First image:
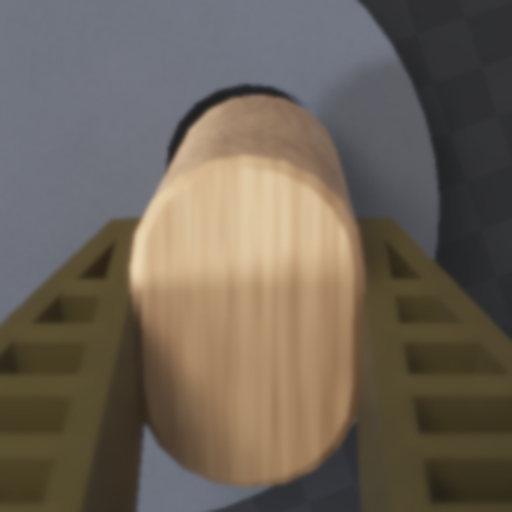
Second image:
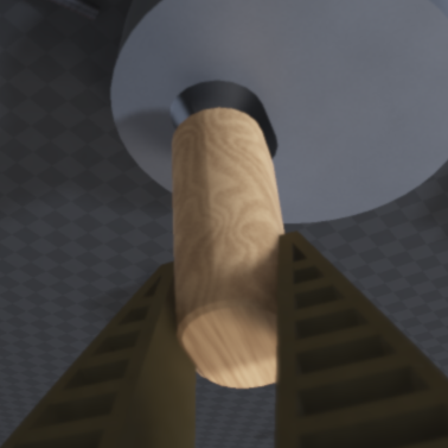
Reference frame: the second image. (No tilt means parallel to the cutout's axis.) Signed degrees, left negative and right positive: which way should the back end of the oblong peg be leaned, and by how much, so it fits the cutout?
-5°

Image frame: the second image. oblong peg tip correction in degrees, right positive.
5

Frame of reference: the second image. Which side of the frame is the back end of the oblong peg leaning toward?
Right

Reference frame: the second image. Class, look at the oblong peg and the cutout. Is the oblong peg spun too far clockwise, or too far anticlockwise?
clockwise

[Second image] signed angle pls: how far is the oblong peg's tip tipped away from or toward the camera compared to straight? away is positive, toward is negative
+5°

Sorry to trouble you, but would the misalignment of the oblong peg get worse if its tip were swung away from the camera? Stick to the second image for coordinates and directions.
Yes
